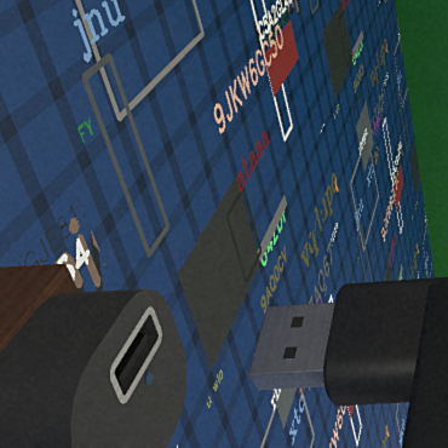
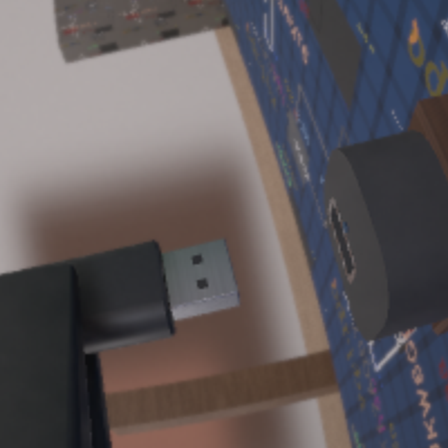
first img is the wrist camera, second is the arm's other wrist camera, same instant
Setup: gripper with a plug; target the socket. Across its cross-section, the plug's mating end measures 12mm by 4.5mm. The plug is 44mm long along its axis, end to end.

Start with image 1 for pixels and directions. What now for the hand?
Tilt the plug's tail end 2° to the far side, pivoting on its leading end. Twist it 14° clockwise, as seen from its tail end. Shift the plug 1.0 mm to the far side. Then slide it straight in.
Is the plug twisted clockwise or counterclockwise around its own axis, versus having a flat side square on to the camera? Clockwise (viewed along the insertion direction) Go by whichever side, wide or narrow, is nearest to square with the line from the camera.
clockwise
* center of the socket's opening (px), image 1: (137, 353)
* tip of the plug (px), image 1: (262, 347)
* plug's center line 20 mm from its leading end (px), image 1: (389, 339)
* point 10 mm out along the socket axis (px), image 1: (199, 350)
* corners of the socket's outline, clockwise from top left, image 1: (149, 312), (158, 336), (123, 397), (113, 371)
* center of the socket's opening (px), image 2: (341, 240)
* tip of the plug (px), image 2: (232, 270)
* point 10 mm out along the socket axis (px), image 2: (288, 252)
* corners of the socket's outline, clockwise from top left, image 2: (333, 202), (354, 267), (349, 277), (330, 215)
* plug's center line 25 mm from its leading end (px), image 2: (96, 301)
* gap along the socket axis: 20.4 mm
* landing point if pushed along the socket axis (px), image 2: (342, 245)
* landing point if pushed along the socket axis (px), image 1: (134, 353)
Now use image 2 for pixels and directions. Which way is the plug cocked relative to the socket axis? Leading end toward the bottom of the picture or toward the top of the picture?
up
